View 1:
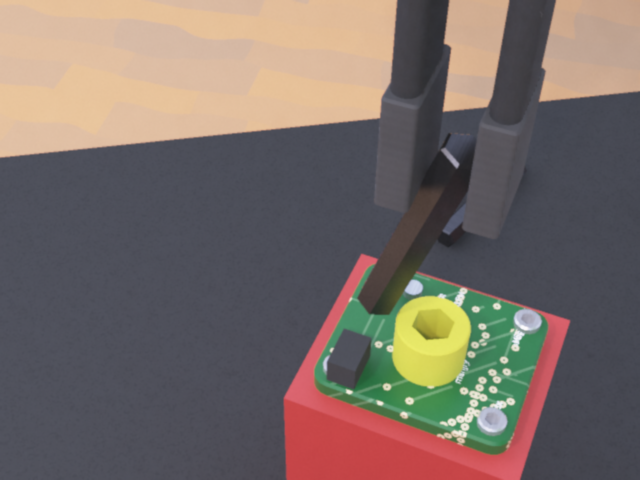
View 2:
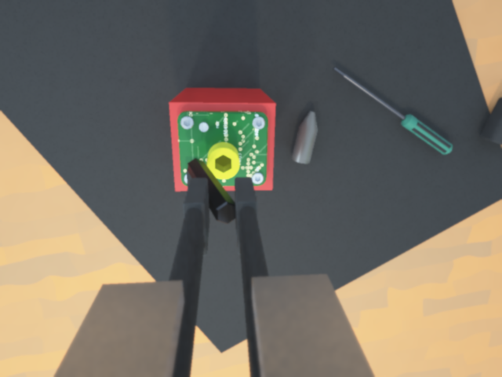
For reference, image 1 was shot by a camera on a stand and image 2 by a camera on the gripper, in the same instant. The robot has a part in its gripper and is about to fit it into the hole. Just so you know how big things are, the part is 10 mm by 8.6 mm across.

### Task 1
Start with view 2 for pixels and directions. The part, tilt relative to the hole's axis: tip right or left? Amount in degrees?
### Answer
Left, 16 deg
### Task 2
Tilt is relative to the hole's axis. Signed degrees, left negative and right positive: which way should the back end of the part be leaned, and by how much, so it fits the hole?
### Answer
-16°
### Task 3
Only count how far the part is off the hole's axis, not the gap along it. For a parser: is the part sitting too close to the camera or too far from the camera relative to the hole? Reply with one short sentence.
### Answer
It is too far from the camera.
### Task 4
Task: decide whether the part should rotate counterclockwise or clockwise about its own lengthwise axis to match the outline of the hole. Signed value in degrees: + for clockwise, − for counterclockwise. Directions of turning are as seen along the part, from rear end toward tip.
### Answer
1
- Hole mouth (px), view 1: (433, 324)
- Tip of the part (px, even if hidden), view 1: (375, 300)
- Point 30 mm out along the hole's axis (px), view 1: (446, 238)
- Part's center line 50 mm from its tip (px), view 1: (450, 175)
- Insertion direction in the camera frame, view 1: [-0.01, 0.68, 0.73]
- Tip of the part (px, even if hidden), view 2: (195, 166)
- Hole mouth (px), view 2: (223, 163)
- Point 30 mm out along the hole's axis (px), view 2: (223, 182)
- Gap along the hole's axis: 2.5 mm
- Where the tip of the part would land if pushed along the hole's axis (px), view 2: (196, 165)
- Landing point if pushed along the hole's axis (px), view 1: (375, 306)
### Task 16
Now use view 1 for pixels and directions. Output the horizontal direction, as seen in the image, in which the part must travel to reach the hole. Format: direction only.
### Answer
right
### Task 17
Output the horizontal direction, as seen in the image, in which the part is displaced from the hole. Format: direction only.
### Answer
left
